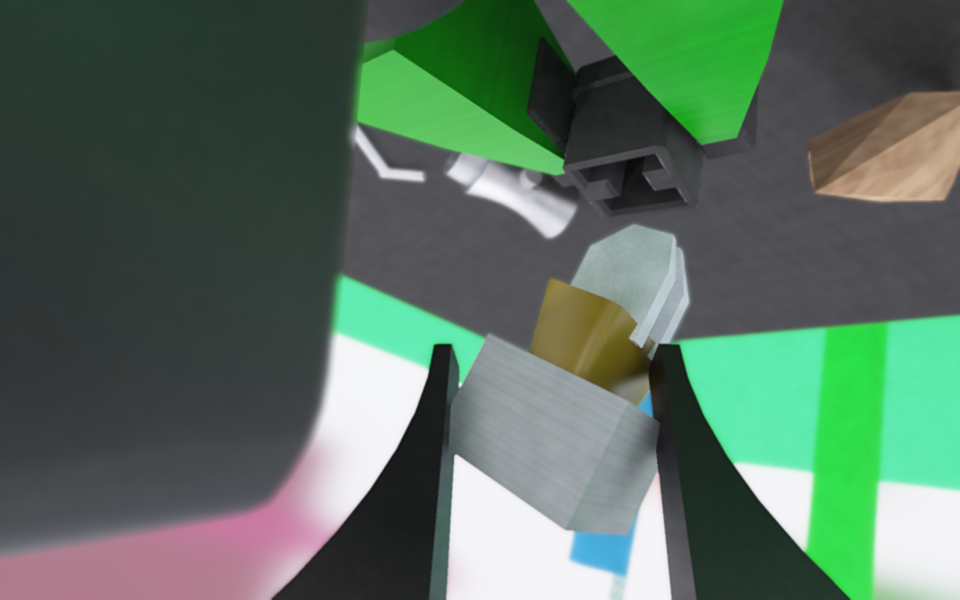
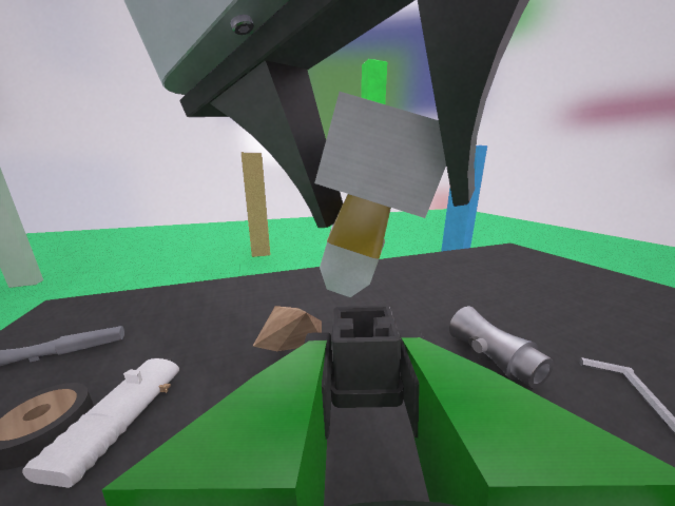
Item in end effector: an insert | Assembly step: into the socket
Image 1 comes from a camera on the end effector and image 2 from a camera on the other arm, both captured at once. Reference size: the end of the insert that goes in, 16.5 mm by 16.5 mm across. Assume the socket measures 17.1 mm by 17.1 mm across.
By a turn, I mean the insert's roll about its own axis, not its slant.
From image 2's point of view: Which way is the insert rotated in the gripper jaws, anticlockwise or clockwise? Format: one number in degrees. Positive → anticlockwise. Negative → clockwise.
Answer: 28
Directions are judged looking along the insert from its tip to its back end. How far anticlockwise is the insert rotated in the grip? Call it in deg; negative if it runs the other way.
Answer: -28
